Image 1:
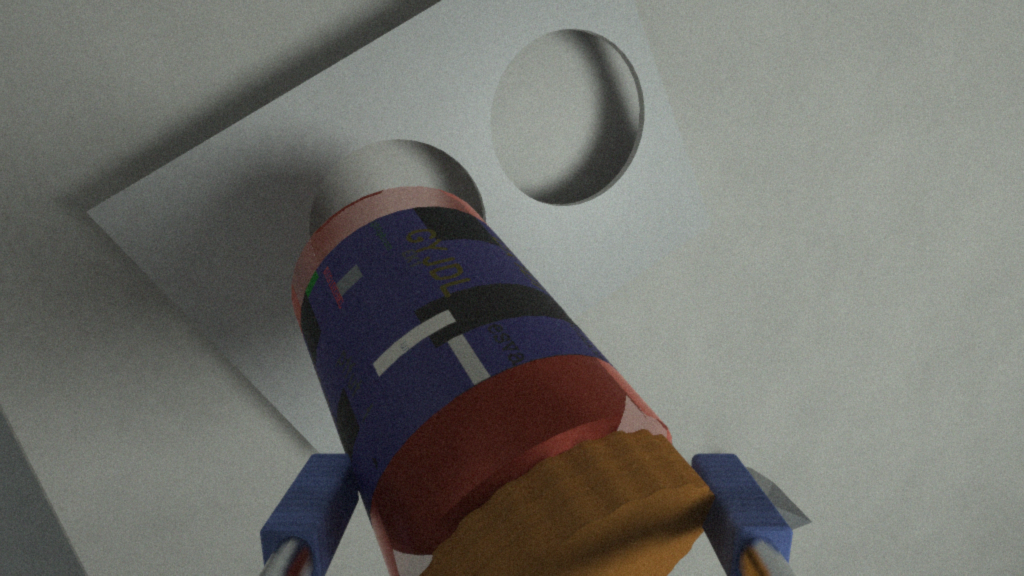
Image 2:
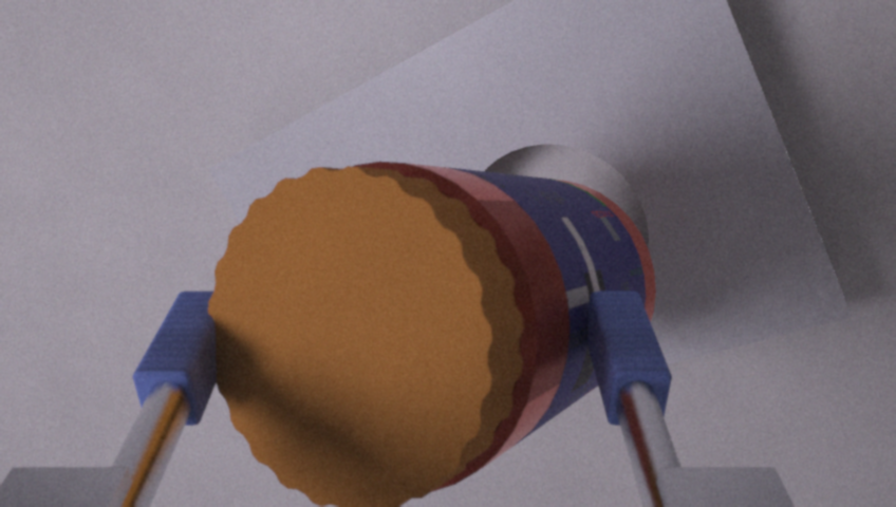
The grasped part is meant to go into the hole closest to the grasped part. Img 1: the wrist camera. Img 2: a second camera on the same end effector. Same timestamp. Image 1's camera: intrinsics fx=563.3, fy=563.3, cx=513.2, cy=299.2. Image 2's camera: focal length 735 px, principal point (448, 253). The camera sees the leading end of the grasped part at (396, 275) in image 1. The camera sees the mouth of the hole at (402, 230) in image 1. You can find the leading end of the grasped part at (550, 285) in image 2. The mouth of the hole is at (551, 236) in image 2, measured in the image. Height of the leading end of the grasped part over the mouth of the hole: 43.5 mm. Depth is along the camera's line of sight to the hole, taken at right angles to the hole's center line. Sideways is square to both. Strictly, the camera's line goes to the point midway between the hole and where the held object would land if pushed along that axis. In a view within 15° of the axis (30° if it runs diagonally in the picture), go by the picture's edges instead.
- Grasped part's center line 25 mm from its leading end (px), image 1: (428, 327)
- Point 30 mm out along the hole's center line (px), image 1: (417, 251)
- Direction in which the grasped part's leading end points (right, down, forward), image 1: [-0.47, -0.59, 0.66]
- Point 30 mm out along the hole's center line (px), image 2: (530, 271)
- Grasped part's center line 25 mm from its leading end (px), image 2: (516, 294)
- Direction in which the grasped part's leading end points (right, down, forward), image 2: [0.47, -0.05, 0.88]
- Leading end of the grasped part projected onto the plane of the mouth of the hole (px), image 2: (578, 231)
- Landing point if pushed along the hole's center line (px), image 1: (378, 239)

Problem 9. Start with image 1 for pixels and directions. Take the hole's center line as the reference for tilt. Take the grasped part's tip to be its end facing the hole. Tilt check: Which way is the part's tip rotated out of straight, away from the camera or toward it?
The tip is rotated 21° toward the camera.

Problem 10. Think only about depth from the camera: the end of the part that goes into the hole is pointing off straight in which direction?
Toward the camera

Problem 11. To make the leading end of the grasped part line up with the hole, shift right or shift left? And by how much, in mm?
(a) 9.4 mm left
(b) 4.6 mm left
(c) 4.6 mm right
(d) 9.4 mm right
d

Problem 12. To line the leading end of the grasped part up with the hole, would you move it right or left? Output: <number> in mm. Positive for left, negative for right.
-9.4
